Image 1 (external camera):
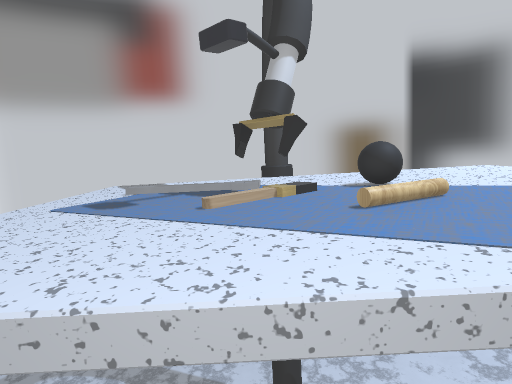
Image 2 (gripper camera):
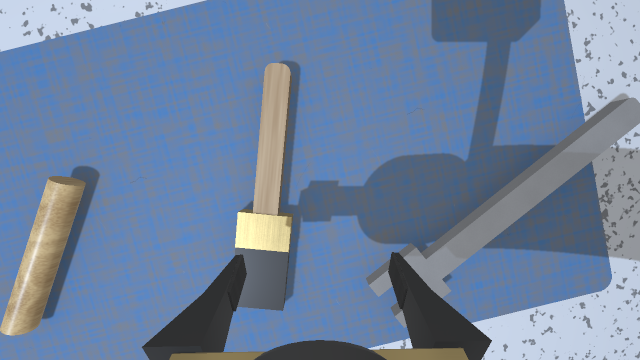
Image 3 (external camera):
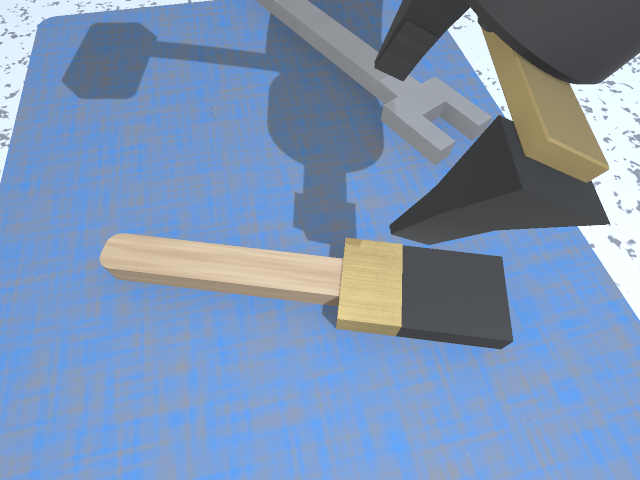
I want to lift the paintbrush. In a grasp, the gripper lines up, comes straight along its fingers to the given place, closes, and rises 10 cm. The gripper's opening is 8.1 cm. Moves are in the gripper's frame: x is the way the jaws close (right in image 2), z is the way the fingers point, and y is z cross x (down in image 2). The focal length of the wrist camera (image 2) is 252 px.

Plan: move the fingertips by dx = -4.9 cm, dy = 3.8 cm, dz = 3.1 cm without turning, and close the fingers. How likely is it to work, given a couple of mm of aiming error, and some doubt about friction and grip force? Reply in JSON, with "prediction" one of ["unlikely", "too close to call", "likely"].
{"prediction": "too close to call"}

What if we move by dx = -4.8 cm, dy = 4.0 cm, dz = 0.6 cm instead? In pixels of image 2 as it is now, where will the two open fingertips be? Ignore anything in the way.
[183, 302] and [307, 300]
